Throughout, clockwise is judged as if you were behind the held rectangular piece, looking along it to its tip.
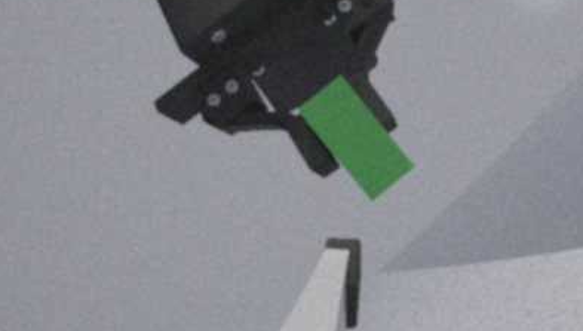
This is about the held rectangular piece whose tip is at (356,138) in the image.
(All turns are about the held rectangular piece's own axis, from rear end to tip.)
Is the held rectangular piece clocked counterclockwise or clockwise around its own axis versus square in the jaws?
clockwise
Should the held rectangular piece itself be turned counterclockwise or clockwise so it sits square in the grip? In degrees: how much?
counterclockwise, 4 degrees
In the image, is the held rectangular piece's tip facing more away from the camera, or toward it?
toward
